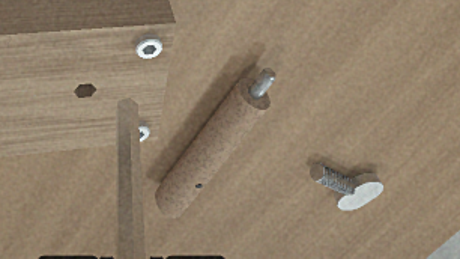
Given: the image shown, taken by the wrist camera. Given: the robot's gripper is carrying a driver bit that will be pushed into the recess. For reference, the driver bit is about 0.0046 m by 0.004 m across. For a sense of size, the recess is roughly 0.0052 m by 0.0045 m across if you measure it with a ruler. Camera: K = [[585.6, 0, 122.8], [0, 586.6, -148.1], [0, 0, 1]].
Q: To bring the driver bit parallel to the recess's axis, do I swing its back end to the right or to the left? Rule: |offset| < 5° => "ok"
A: right
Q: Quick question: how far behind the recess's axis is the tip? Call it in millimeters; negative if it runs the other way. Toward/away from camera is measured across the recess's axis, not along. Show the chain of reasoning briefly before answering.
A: Tip at (127, 106), recess at (85, 90)
Gap along the axis ≈ 11.1 mm
Pushed straight in, it lands at (118, 61)
Its miss has a component of 22.9 px toward the viewer
Scale that way ≈ 3.04 px/mm
Offset = 22.9 / 3.04 = 7.5 mm
Answer: -7.5
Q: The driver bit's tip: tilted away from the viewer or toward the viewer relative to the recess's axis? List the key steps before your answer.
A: If it were straight, the driver bit would be seen about 55° from end-on
It's seen about 38° from end-on
Its back end leans 55 - 38 = 17° toward the viewer, so its tip points away from the viewer
Answer: away
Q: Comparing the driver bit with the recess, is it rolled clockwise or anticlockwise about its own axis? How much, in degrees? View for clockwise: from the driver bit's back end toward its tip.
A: 21° anticlockwise
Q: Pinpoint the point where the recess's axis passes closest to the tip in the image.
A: (90, 137)
